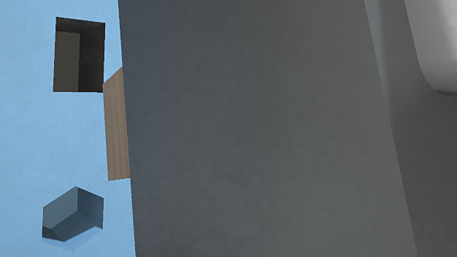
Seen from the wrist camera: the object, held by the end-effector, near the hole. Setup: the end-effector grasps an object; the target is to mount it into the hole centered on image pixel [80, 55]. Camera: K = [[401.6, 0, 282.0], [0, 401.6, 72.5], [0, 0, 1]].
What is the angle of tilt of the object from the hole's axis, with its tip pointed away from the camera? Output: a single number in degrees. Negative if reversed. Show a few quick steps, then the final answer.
If it were straight, the object would be seen about 22° from end-on
It's seen about 19° from end-on
Its back end leans 22 - 19 = 3° toward the camera, so its tip points away from the camera
Final answer: 3

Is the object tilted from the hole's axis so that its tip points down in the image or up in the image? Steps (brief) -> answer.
Tip at (134, 129)
50 mm back along its center line: (306, 48)
If it were straight, that would be at (339, 160)
The difference has a component of 114.5 px up in the image
At about 10.66 px/mm, that's 114.5 / 10.66 = 10.7 mm
Its back end leans asin(10.7 / 50) = 12° that way, so its tip points down in the image
Final answer: down

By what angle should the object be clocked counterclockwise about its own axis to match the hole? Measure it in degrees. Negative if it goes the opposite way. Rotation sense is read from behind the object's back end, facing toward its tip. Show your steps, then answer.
Across its tip, its midline runs from (131, 87) to (137, 174)
Matched to the hole, that would run from (132, 87) to (136, 174)
So it's rolled about 1° counterclockwise
Final answer: -1
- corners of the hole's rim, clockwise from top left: (55, 16), (105, 22), (103, 92), (52, 91)
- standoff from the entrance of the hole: 31.6 mm
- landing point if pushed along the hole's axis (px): (84, 122)
